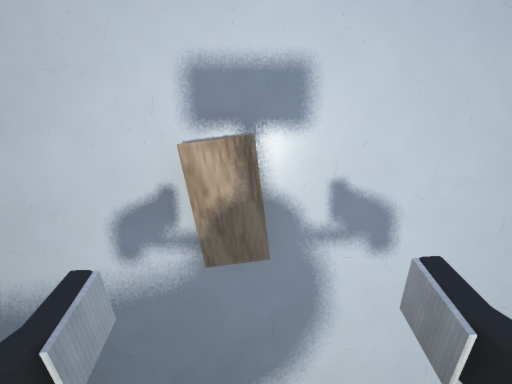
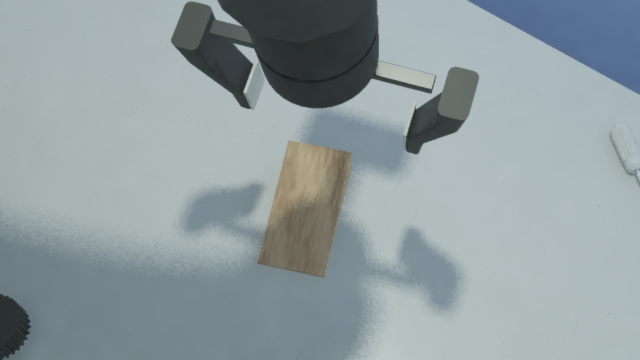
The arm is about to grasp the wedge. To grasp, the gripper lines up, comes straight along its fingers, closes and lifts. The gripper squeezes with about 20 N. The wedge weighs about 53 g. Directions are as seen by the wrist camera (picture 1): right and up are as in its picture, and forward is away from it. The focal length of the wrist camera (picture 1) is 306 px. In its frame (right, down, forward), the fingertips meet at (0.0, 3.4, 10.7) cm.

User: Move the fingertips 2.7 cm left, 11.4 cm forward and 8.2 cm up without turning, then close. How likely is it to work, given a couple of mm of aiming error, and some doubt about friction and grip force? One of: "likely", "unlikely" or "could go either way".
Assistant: likely

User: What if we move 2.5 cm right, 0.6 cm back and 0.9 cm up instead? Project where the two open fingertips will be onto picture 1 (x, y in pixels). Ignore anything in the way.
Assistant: (176, 273) and (487, 261)
